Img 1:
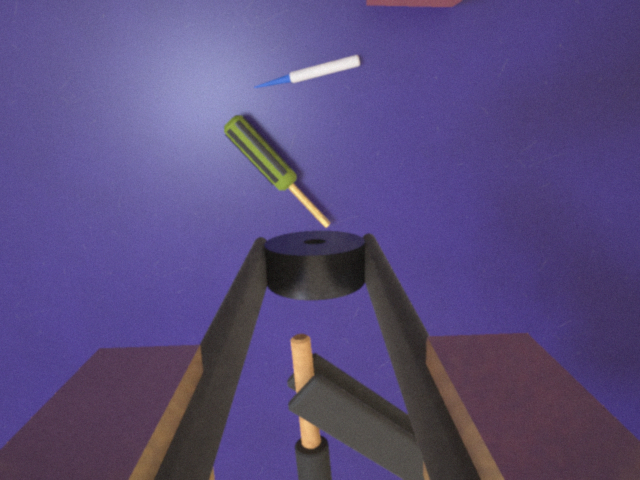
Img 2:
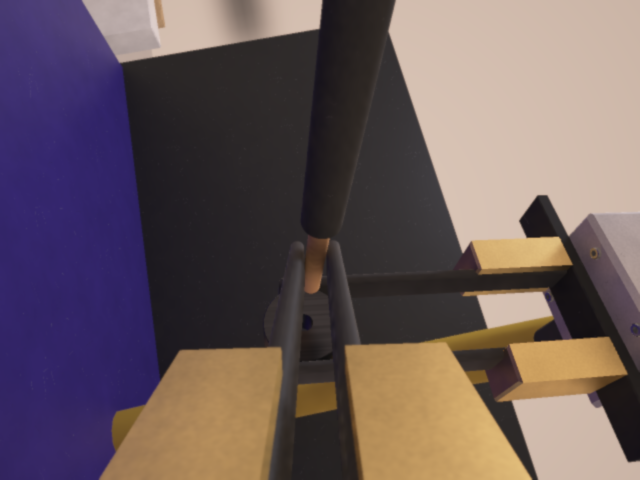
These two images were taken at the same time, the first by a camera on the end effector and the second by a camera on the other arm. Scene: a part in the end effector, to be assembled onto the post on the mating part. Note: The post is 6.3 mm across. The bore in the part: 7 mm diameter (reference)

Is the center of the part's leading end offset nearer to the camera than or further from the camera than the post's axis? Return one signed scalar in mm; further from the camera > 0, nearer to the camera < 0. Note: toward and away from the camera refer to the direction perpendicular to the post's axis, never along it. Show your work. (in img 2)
Img 2: leading end at (303, 322), post at (310, 286)
Img 1: leading end at (316, 282), post at (300, 336)
Let g be the gap along the axis, d the offset away from img 2's camera, and s the offset to the right in img 2
s ≈ -0.3 mm
In img 2 it looks 13.9 mm out along the axis: 0.45 g - 0.89 d = 13.9
In img 1 it looks 16.0 mm out along the axis: 0.9 g - 0.07 d - 0.43 s = 16.0
Solving: g = 17.1 mm, d = -7.0 mm
So: -7.0

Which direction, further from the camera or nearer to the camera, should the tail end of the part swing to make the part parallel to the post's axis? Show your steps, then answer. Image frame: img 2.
Leading end at (303, 322)
10 mm back along its center line: (302, 333)
If it were straight, that would be at (302, 332)
The difference has a component of 1.2 px nearer to the camera
At about 2.4 px/mm, that's 1.2 / 2.4 = 0.5 mm
Its tail end leans asin(0.5 / 10) = 3° that way, so its leading end points further from the camera
So: further

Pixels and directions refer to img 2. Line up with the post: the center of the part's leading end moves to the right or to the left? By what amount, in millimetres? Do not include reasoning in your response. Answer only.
0.3 mm right
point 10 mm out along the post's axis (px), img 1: (297, 307)
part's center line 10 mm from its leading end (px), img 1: (315, 251)
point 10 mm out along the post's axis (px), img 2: (308, 298)
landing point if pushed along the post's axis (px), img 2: (306, 303)
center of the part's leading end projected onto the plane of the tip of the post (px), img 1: (320, 332)

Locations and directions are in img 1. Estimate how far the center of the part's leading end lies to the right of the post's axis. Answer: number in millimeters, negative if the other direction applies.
6.7
